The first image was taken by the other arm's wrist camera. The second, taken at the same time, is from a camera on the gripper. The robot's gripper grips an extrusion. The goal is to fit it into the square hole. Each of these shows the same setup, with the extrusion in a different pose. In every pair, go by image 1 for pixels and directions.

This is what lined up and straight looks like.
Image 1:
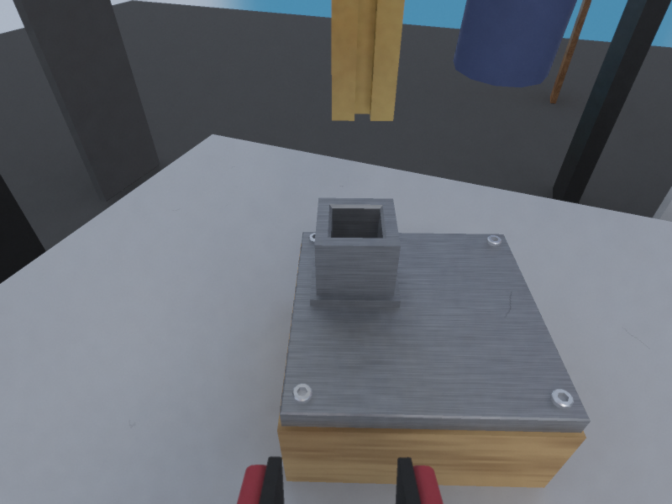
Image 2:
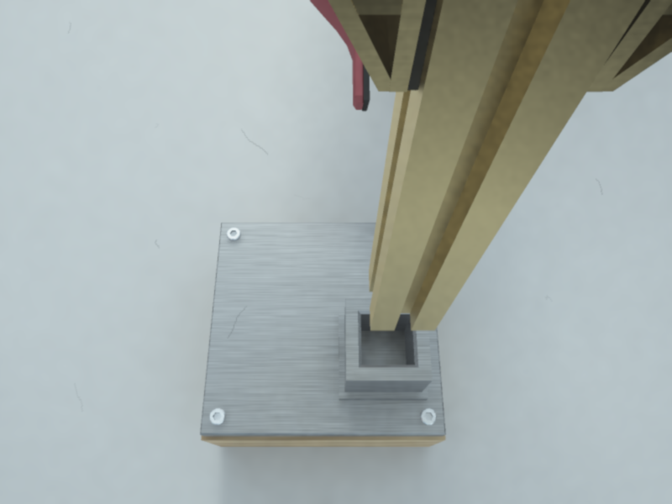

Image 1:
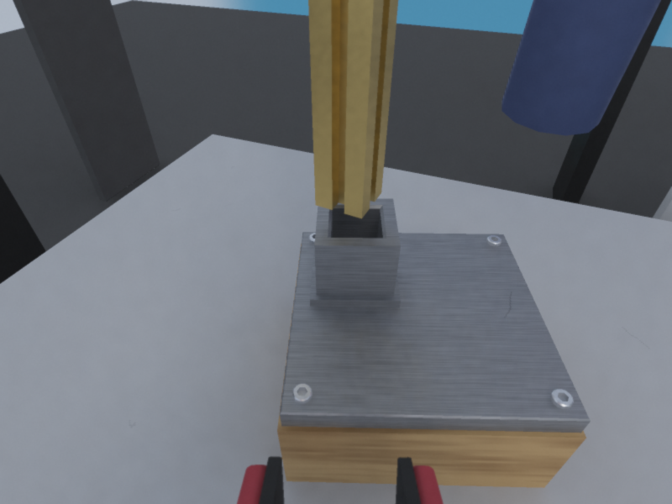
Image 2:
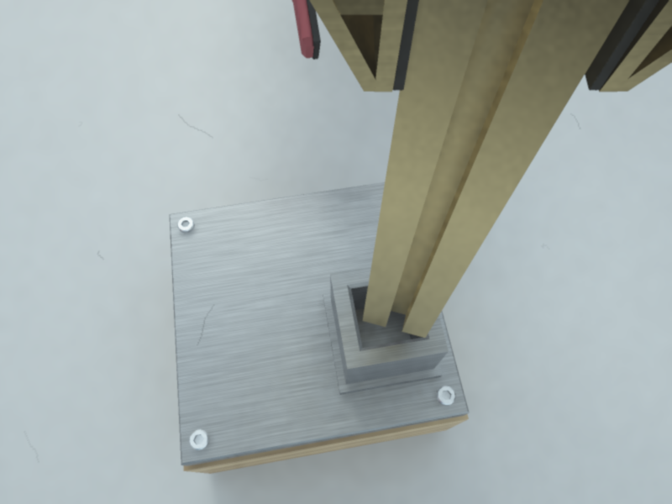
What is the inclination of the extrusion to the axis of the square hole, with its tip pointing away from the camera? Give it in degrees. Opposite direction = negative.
0
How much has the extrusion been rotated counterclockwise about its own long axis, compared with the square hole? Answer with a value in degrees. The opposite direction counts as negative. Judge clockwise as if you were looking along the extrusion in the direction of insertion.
-26
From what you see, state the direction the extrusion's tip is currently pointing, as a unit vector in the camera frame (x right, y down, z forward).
[0.00, 0.76, 0.65]

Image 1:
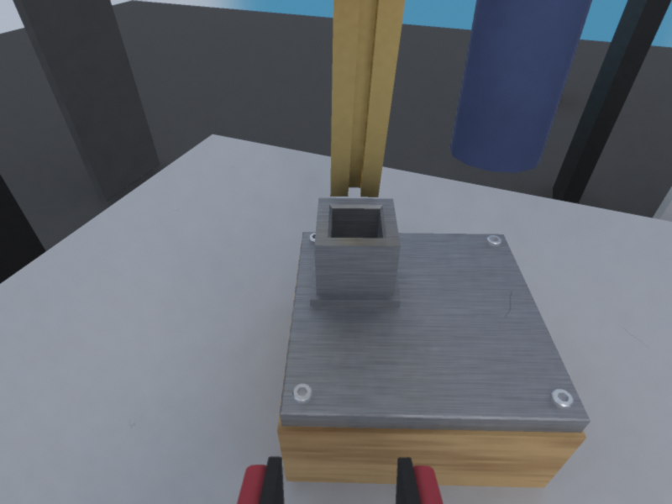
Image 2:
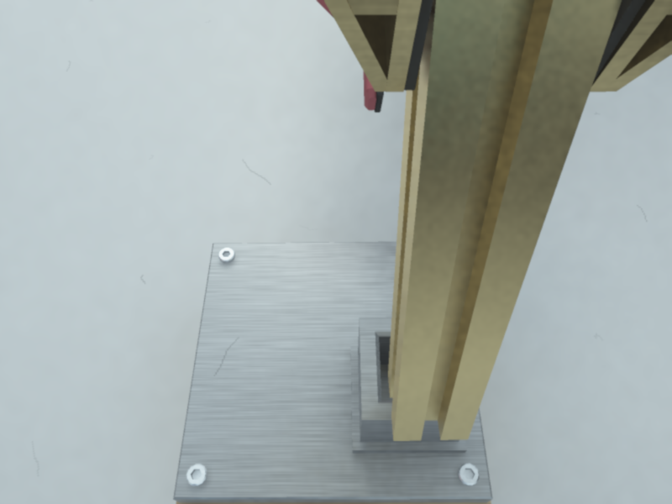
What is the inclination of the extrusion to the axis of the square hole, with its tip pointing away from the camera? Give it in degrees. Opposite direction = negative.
10
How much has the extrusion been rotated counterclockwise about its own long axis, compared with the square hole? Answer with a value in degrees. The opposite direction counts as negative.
1
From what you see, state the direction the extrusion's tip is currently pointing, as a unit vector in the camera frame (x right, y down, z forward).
[-0.02, 0.64, 0.77]

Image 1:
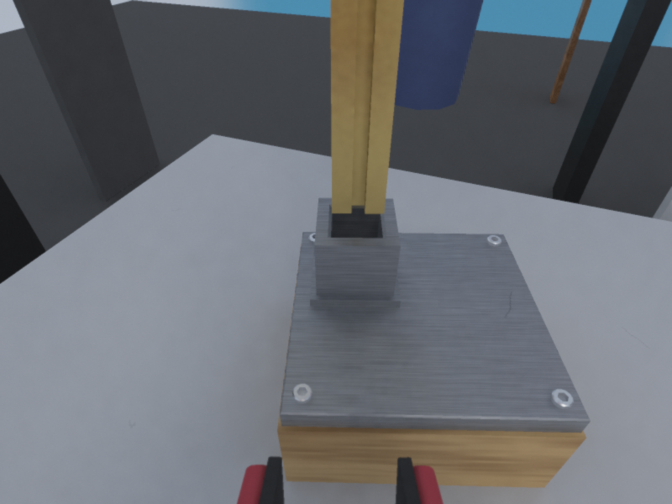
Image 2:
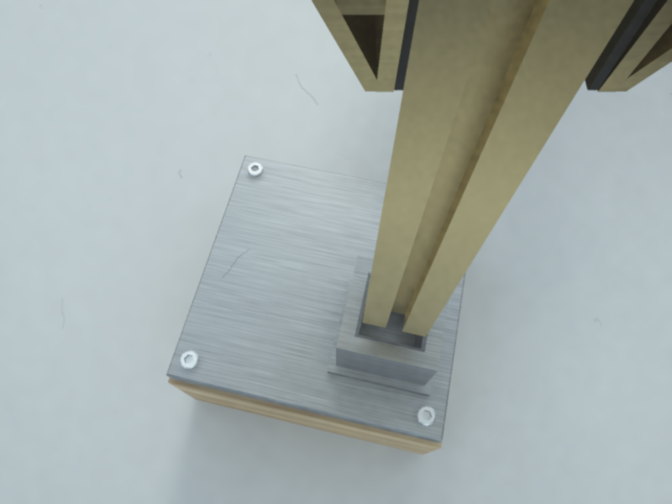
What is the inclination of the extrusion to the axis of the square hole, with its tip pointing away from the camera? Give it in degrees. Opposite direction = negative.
0
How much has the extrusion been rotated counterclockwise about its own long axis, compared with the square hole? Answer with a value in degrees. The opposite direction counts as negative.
0
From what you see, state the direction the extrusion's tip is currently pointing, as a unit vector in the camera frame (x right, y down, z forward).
[0.01, 0.76, 0.65]
